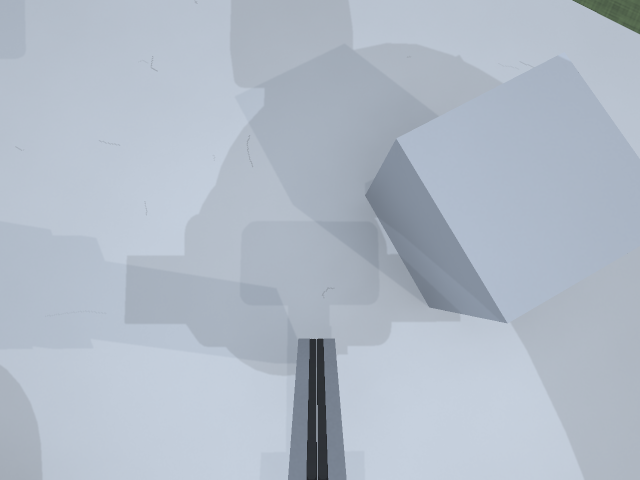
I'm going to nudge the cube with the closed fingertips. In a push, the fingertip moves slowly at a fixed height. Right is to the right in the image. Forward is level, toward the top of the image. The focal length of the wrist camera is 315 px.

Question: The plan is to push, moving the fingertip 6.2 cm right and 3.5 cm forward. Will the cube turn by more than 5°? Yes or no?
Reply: Yes

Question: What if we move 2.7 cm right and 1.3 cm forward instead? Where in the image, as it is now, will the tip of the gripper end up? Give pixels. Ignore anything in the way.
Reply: (399, 322)

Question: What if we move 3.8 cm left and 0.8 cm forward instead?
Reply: (197, 338)
